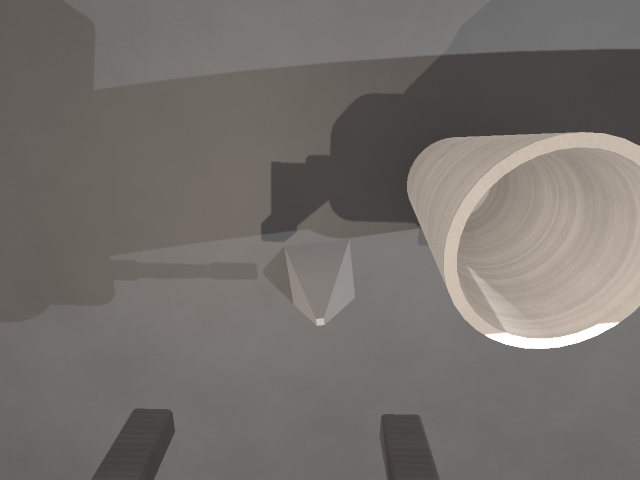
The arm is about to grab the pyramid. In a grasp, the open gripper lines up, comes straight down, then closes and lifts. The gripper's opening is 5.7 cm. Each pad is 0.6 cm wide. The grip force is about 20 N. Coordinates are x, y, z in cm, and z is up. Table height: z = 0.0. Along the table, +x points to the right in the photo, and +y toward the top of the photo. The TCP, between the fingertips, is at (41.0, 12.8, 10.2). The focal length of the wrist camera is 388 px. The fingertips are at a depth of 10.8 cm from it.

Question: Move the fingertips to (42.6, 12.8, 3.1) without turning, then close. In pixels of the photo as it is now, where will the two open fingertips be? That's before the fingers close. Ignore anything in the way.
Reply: (266, 297) and (393, 300)

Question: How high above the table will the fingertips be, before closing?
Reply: 3.1 cm

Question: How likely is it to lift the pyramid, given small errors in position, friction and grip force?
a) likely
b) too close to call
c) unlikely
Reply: a

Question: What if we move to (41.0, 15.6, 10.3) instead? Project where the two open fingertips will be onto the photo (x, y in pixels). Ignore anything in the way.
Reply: (158, 334) and (386, 339)

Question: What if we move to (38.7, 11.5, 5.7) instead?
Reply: (161, 359) and (305, 362)
